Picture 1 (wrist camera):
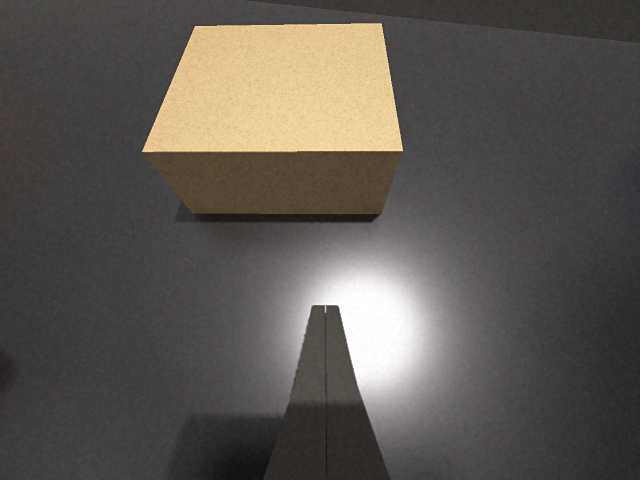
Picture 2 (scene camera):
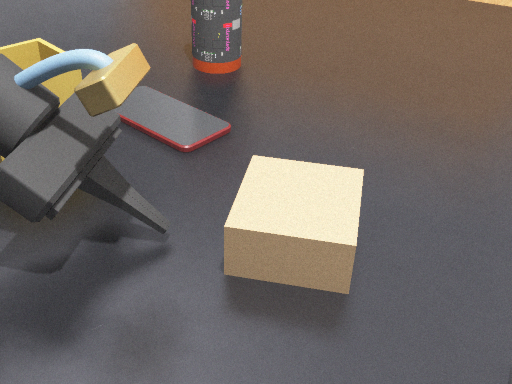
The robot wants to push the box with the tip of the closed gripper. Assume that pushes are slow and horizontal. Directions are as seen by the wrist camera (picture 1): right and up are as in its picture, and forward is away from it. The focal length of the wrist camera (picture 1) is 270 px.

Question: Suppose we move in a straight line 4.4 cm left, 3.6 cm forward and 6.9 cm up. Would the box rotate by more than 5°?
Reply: Yes

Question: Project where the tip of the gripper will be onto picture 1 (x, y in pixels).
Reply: [247, 172]

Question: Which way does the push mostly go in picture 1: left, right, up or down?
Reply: up

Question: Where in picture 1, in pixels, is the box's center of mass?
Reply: [286, 118]

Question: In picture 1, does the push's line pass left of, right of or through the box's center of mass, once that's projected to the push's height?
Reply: Left of it
